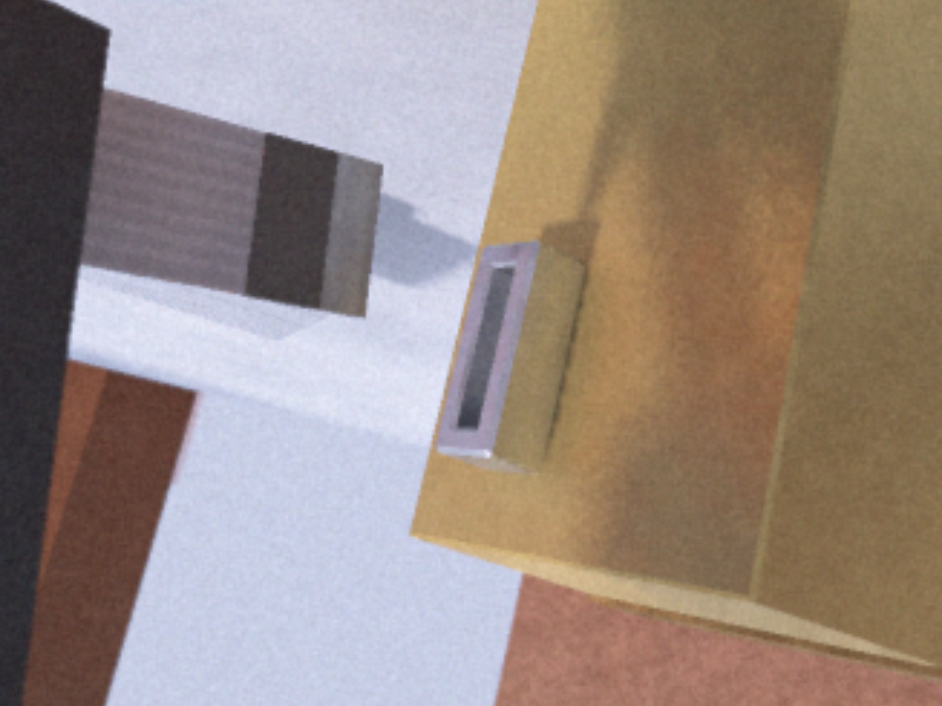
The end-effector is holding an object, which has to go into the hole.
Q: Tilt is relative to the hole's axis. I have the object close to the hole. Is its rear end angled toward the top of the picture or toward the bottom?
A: Bottom

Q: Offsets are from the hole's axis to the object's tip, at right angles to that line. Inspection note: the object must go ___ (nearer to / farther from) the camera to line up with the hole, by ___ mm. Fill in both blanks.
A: Nearer to, 1.2 mm

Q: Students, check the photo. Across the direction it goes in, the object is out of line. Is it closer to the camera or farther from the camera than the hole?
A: Farther

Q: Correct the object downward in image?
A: Yes

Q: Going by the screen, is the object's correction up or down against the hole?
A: The correction is down on the screen.

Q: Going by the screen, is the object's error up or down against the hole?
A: The error is up on the screen.

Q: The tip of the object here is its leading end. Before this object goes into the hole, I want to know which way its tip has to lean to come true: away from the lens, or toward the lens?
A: Toward the lens
